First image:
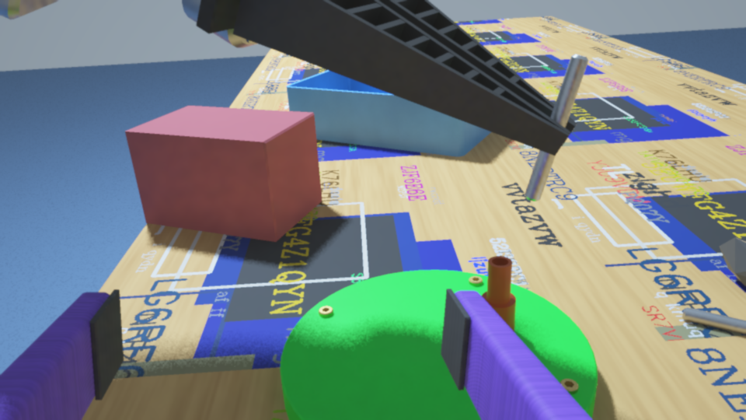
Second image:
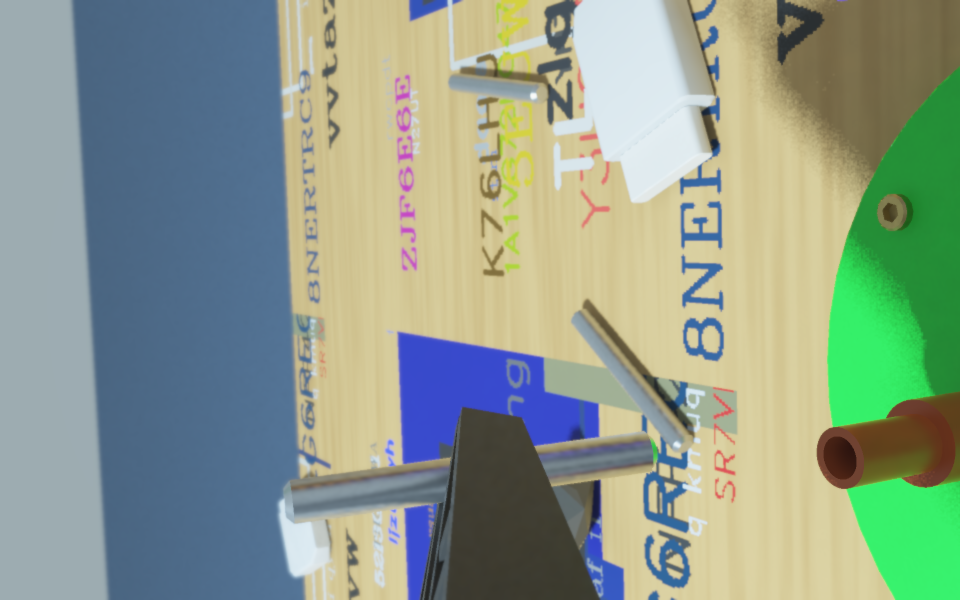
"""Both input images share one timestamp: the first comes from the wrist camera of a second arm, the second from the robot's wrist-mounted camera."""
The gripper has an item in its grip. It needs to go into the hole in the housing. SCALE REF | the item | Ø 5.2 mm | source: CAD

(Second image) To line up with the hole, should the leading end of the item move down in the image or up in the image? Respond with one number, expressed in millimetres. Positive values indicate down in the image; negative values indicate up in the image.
5.0
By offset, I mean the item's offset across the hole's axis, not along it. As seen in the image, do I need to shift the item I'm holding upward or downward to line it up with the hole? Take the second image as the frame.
downward
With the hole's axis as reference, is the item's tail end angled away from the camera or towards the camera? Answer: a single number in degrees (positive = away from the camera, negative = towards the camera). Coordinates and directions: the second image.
16
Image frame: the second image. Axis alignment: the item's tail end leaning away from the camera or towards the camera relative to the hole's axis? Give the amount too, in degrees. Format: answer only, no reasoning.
16° away
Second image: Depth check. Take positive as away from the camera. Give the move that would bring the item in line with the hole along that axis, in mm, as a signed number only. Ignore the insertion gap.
-7.6
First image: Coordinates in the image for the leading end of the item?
[531, 199]
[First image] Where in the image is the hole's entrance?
[500, 261]
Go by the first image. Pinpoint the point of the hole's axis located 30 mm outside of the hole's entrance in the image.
[503, 180]
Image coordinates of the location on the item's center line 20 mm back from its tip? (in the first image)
[551, 140]
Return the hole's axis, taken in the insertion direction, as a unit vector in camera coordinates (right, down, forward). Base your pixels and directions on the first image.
[0.05, 0.91, 0.41]
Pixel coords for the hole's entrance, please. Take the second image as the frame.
[839, 457]
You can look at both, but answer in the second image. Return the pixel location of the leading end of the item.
[652, 450]
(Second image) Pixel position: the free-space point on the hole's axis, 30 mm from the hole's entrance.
[657, 491]
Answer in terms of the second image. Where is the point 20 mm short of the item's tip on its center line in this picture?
[500, 472]
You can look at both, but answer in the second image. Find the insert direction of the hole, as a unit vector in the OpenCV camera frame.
[0.87, -0.07, 0.48]
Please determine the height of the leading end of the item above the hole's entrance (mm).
23.9
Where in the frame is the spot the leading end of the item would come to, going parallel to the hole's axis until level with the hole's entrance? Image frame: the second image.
[791, 428]
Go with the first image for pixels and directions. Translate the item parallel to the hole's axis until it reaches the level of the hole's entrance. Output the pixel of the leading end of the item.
[527, 263]
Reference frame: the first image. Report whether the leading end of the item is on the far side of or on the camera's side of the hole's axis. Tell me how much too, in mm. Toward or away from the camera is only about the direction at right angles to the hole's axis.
0.1 mm to the camera's side
